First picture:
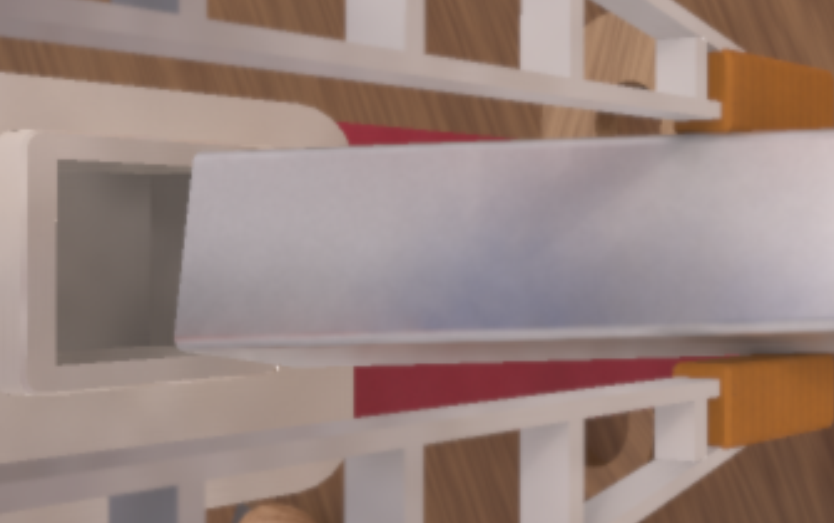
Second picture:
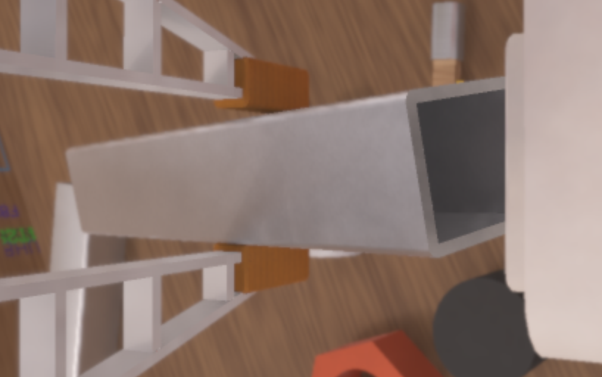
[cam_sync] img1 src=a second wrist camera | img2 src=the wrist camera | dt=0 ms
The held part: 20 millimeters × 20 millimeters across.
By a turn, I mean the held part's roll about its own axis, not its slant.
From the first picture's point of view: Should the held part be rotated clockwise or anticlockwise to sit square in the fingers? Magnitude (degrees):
anticlockwise, 10°
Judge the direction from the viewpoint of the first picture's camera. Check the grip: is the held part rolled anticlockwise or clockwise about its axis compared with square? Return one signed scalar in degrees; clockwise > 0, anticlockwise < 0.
10
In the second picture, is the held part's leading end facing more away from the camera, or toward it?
toward
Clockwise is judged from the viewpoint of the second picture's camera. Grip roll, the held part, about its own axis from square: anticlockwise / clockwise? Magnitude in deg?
anticlockwise, 10°
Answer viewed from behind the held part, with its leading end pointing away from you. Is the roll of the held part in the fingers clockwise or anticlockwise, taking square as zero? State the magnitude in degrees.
clockwise, 10°
